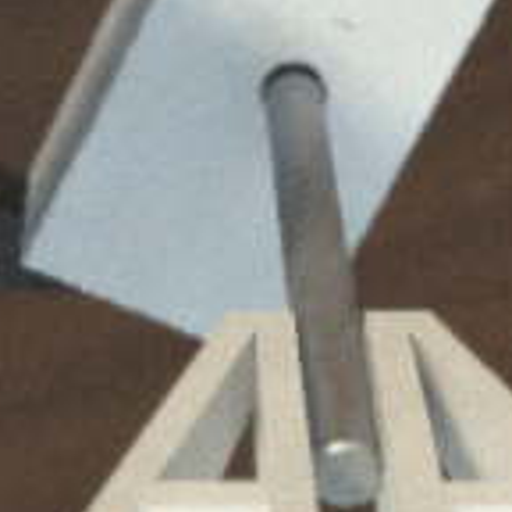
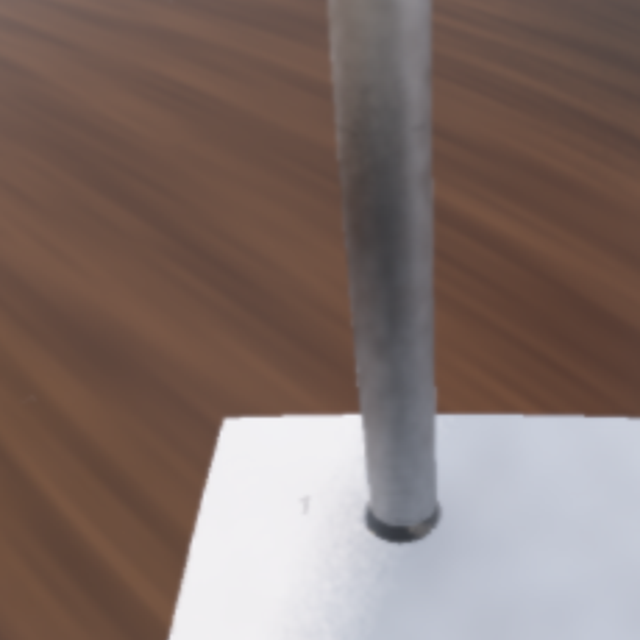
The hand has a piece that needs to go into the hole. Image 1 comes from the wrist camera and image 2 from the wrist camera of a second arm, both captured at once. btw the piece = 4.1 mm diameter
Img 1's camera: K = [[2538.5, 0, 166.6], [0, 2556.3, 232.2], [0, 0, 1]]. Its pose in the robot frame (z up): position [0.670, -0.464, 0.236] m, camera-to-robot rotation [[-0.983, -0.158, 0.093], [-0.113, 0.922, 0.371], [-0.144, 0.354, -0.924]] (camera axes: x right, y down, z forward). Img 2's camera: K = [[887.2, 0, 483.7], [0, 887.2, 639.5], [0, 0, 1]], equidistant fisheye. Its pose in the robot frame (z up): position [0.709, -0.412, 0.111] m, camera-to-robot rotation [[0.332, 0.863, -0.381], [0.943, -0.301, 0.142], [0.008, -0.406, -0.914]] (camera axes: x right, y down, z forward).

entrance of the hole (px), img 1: [293, 93]
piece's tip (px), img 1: [293, 99]
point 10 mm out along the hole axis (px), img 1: [301, 151]
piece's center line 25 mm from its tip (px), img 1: [315, 259]
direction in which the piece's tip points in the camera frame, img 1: [-0.01, -0.44, 0.90]
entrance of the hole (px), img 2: [401, 513]
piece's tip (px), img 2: [403, 505]
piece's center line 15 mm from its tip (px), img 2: [392, 303]
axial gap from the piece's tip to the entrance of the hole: 0.8 mm
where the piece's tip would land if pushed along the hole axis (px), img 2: [404, 513]
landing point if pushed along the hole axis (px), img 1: [292, 94]
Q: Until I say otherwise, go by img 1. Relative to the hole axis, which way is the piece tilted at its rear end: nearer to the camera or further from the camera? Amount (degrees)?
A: 0°
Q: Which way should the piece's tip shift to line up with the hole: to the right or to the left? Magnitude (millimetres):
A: 0.1 mm right
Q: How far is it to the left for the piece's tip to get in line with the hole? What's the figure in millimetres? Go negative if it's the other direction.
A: -0.1
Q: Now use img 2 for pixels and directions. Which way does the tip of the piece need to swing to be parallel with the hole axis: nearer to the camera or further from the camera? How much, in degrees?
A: 0°
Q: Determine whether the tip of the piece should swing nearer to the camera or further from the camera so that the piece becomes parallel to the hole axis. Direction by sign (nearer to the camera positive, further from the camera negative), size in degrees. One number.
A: 0
